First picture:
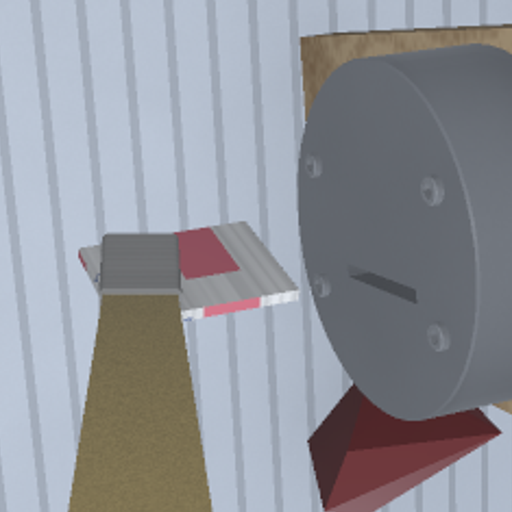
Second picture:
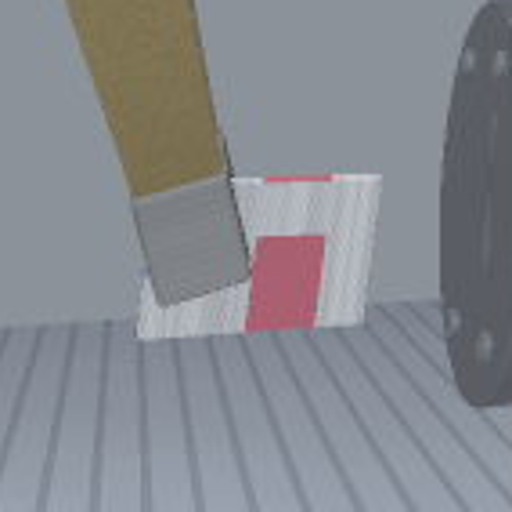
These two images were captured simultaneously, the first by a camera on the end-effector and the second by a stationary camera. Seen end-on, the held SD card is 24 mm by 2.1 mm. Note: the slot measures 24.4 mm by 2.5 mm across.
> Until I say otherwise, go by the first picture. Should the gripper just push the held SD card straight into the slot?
No. Twist the held SD card 21° anticlockwise, as seen from its tail end. Move the held SD card 8 mm toward the bottom of the picture and 7 mm toward the viewer. Then guide it straight in.
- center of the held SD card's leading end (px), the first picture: (271, 258)
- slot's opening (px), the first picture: (380, 282)
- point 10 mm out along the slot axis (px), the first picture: (328, 292)
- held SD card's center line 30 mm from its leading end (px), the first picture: (108, 287)
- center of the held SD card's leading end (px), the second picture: (371, 248)
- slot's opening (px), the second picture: (489, 190)
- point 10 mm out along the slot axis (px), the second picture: (424, 193)
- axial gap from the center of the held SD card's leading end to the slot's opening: 16 mm
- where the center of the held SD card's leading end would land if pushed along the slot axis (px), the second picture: (478, 243)
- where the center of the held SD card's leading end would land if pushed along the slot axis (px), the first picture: (355, 243)
